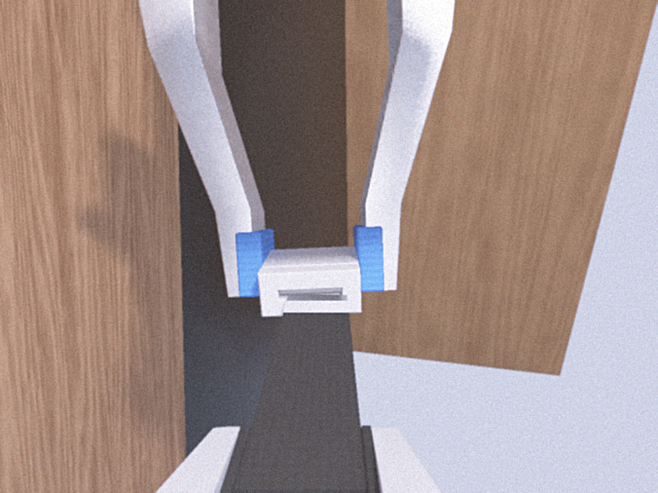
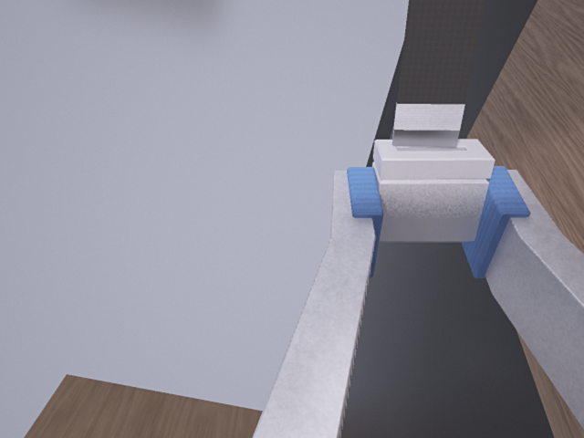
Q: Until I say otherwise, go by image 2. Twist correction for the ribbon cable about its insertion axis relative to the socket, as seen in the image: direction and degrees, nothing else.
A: counterclockwise 2.7°
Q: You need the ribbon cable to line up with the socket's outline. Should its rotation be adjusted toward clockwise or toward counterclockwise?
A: It should be adjusted toward counterclockwise.
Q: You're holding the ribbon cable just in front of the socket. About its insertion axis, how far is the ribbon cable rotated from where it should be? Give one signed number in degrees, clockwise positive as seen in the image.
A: +2.7°
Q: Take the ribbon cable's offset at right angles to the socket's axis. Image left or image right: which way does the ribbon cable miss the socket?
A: Image left
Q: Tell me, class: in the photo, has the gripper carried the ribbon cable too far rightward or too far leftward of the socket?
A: It has carried it too far leftward.
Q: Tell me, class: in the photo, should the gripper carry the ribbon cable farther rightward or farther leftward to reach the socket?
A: It should carry it farther rightward.
